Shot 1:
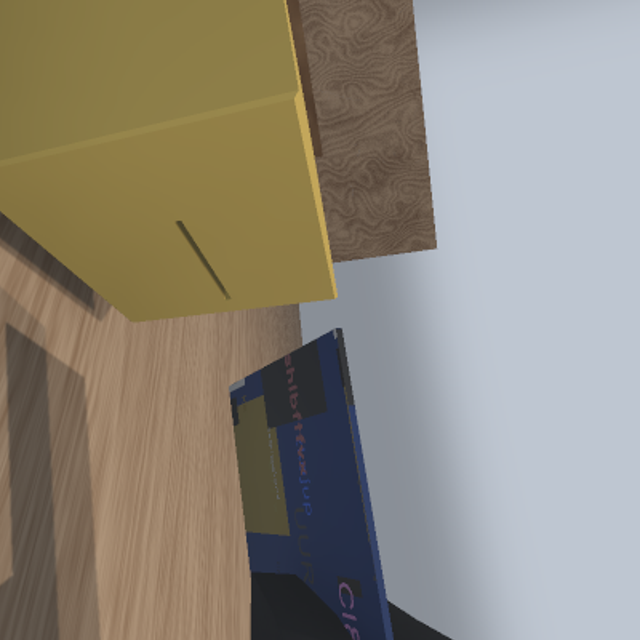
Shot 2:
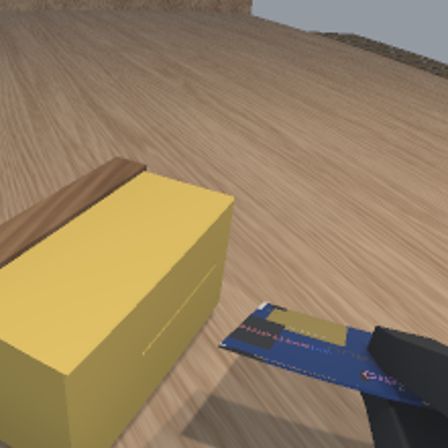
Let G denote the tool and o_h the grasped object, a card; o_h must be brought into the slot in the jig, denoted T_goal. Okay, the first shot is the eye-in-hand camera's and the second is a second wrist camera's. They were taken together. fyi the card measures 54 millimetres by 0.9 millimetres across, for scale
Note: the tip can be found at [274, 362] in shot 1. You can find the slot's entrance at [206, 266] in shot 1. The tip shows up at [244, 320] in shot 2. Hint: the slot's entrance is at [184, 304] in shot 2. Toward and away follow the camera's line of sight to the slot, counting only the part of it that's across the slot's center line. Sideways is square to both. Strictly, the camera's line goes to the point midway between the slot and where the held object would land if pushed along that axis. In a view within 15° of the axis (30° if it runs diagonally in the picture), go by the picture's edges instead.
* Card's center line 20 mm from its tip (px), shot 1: [290, 478]
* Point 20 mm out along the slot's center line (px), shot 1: [217, 361]
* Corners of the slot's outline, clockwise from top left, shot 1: [174, 223], [182, 222], [231, 298], [225, 299]
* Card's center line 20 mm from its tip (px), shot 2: [312, 341]
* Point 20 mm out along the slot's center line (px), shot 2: [241, 324]
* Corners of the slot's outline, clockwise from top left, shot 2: [215, 263], [215, 266], [143, 354], [144, 350]
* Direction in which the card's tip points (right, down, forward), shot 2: [-0.90, -0.22, 0.37]
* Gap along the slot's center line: 23 mm
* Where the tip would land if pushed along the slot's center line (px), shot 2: [171, 294]
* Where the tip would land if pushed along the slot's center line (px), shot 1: [257, 240]
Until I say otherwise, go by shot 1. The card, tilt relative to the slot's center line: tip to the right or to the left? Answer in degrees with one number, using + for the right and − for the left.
0
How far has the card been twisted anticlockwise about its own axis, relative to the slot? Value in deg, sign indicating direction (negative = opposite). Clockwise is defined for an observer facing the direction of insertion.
-25
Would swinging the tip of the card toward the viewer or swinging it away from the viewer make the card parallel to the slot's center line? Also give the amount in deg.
1° away
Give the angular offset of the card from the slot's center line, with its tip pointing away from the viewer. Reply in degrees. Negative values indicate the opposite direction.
-1
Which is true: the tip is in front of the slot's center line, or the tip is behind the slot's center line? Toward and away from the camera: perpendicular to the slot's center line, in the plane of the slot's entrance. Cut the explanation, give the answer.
In front
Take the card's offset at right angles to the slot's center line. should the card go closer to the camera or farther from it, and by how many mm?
farther from the camera, 12 mm
